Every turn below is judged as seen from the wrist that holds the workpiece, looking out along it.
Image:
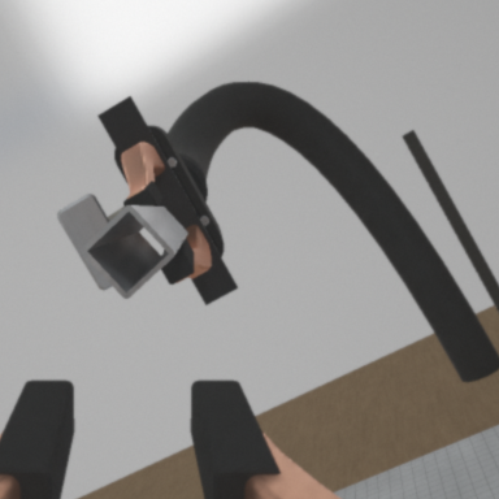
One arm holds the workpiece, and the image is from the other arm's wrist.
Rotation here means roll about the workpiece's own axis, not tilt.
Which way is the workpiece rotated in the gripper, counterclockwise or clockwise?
clockwise

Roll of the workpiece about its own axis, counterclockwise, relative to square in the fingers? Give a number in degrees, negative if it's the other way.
-13
